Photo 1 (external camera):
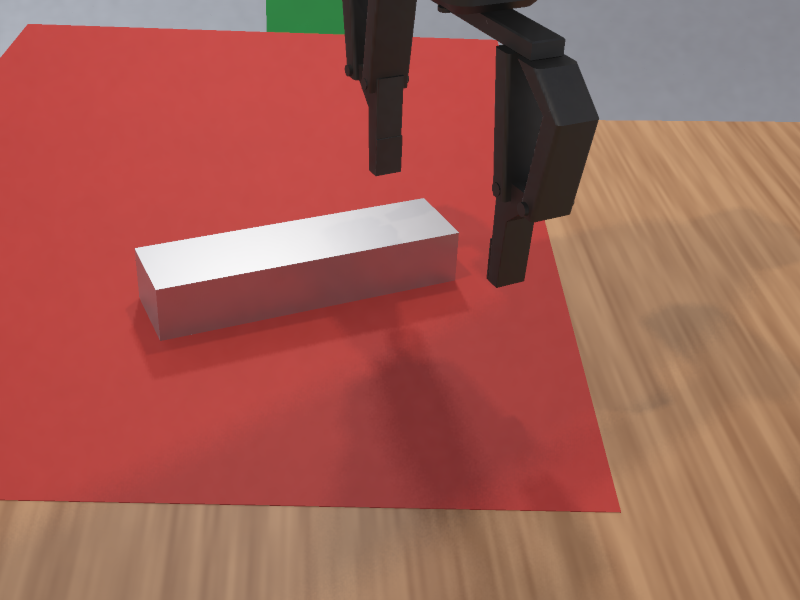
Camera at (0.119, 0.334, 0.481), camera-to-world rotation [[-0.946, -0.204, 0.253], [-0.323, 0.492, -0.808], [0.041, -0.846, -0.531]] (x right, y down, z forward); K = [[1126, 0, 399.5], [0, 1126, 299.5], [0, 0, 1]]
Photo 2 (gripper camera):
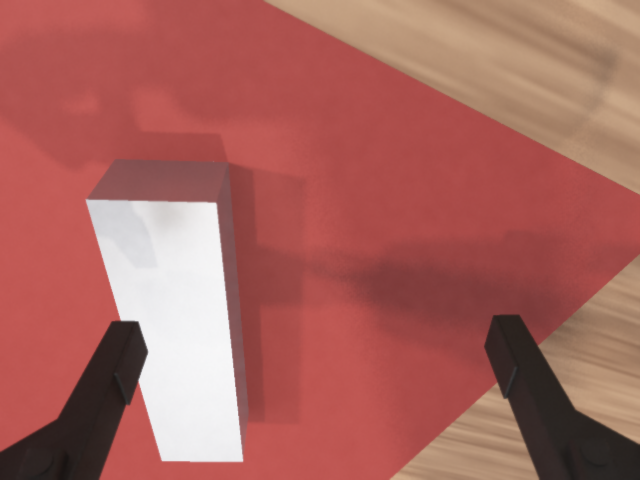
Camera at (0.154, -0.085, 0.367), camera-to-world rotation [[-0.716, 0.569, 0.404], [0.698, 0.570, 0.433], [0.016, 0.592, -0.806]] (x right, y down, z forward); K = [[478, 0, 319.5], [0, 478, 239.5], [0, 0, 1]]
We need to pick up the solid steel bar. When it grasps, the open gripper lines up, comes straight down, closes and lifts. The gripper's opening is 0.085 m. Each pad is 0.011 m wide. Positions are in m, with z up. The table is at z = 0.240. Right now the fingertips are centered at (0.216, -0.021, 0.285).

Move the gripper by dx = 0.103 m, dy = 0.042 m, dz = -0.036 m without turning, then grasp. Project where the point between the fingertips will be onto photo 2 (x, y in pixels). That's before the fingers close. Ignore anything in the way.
(214, 436)

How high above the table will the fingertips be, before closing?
0.010 m

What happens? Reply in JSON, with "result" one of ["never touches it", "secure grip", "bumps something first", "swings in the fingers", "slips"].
{"result": "swings in the fingers"}

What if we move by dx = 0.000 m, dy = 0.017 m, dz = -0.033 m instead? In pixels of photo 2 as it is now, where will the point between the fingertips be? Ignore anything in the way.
(352, 280)

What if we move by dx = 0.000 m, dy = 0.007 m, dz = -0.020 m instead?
(333, 293)

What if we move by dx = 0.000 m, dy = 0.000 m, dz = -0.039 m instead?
(315, 239)

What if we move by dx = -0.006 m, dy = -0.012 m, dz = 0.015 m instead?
(294, 346)
